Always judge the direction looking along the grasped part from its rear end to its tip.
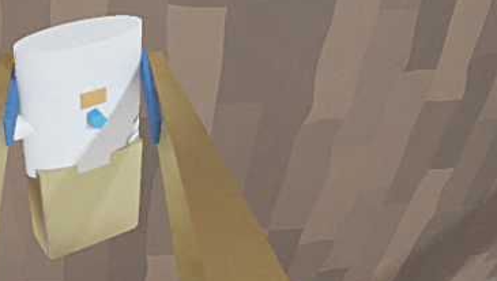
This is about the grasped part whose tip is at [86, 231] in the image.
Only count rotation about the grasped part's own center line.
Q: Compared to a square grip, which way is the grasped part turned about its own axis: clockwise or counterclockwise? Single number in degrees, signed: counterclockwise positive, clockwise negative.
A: 26
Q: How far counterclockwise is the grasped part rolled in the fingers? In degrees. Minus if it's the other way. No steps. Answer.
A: 26
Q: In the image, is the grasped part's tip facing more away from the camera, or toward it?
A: away
